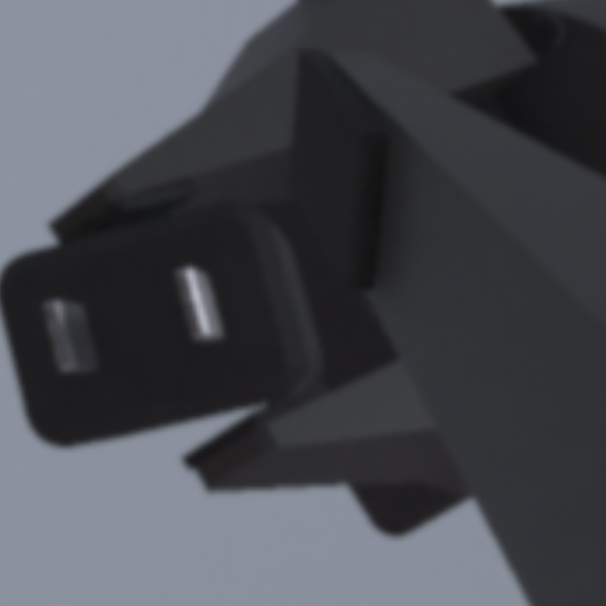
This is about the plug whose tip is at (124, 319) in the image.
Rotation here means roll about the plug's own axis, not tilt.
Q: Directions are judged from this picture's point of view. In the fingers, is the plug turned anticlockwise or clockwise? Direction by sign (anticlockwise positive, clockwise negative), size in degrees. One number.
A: -17
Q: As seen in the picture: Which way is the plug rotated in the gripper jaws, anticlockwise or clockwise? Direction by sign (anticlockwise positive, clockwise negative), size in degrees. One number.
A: -17
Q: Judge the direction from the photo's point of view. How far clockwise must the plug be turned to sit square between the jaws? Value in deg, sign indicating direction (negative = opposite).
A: -17
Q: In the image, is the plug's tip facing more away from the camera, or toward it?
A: Toward
